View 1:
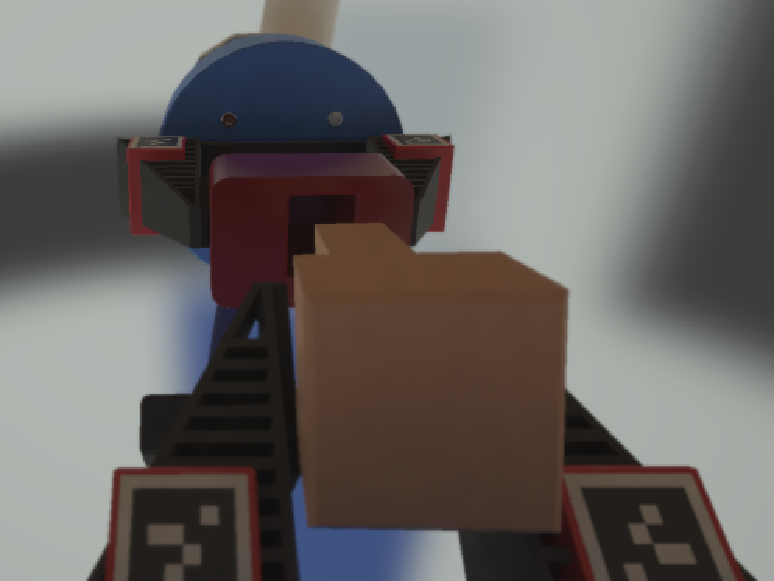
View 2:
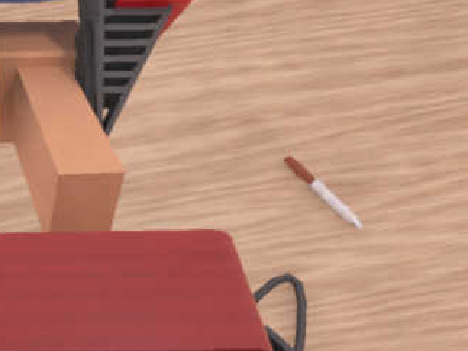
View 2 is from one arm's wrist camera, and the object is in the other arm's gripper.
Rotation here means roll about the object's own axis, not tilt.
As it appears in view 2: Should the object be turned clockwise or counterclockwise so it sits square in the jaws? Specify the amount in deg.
2 deg counterclockwise
